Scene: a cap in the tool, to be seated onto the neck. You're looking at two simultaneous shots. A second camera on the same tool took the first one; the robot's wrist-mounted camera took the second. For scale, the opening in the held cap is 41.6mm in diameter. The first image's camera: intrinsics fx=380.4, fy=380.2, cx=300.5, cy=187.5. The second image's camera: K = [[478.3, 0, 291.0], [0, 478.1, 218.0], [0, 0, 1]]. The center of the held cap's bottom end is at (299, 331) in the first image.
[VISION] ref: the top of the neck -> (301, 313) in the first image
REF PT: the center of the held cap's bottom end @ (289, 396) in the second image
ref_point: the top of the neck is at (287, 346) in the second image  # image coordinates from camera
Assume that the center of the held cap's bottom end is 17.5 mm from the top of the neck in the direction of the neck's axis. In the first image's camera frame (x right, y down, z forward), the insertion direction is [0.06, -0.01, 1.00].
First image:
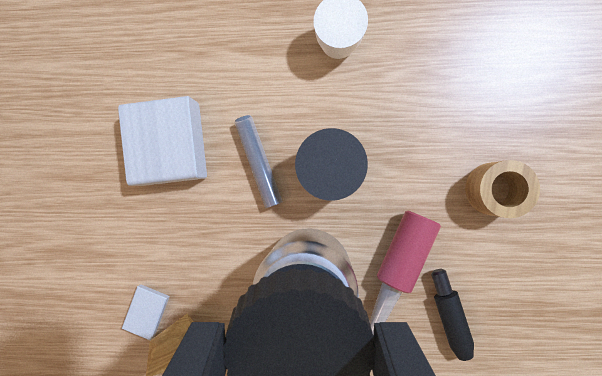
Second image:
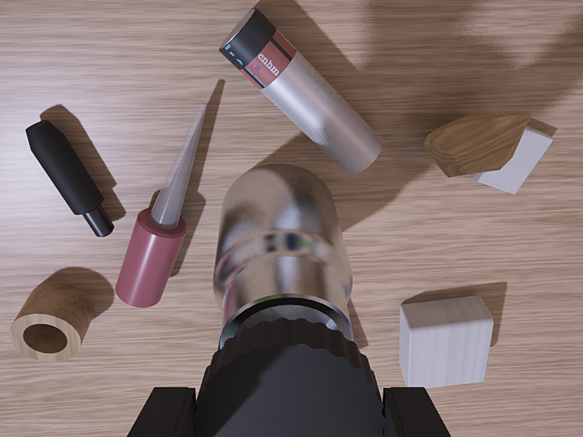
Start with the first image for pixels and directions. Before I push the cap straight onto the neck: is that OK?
Not yet. Tilt the cap's rear end 6° left and 15° to the near side, pivoting on its leading end. Then slide it straight on.
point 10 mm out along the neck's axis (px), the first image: (299, 323)
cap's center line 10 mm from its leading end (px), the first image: (299, 351)
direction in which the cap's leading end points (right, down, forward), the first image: [0.00, -0.28, 0.96]
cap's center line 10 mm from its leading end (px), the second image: (289, 422)
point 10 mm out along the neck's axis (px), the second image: (289, 373)
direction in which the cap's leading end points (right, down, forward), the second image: [0.00, -0.28, 0.96]
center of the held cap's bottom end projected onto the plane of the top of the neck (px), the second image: (286, 346)
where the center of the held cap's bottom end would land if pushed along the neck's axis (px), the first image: (302, 313)
